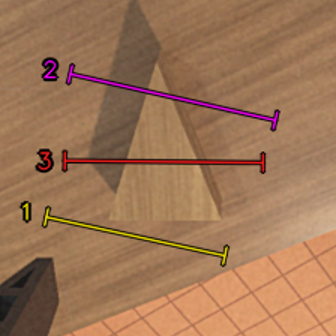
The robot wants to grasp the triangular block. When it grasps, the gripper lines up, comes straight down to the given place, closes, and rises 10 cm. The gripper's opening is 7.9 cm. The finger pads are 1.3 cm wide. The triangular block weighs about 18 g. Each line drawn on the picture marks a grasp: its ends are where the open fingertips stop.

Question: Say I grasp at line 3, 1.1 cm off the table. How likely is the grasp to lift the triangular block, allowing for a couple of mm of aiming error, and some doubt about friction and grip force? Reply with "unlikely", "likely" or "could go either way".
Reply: likely
